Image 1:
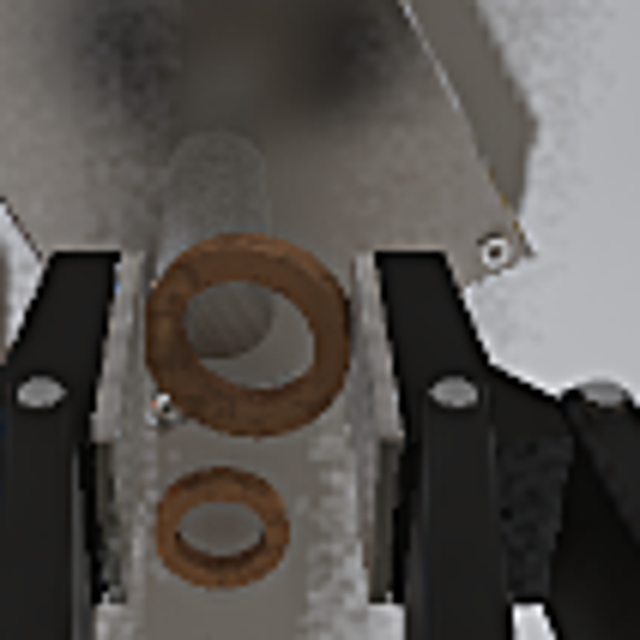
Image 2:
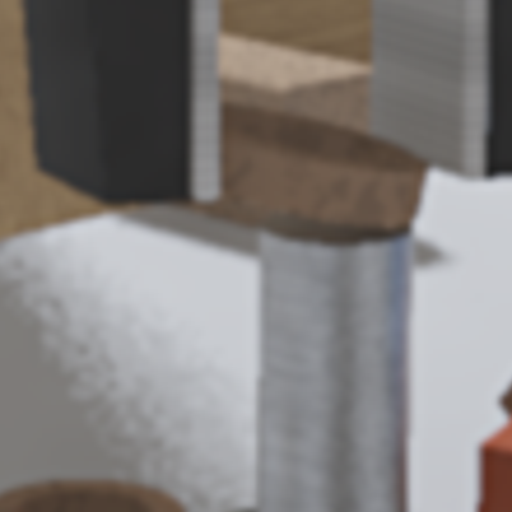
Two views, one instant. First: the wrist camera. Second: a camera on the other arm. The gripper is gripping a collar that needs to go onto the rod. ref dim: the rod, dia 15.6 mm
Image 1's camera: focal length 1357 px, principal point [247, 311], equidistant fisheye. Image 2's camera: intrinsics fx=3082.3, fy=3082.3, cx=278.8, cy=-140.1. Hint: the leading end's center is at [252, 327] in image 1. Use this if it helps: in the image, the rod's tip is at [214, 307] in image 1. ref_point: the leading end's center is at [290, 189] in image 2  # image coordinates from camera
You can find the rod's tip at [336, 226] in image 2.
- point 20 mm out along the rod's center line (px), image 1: [213, 385]
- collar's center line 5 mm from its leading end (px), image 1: [244, 345]
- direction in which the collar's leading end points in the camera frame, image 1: [0.20, -0.43, 0.88]
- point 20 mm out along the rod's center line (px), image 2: [339, 29]
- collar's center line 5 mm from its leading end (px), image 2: [301, 140]
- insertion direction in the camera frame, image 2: [-0.01, 0.99, 0.14]
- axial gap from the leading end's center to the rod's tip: 3.9 mm
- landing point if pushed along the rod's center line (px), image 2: [289, 228]
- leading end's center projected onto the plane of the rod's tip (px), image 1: [252, 313]
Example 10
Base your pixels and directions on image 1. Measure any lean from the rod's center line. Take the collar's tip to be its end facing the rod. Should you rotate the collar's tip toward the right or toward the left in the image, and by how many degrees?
Toward the left, 13°
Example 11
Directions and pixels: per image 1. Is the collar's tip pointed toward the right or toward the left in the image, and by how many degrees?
Toward the right, 13°
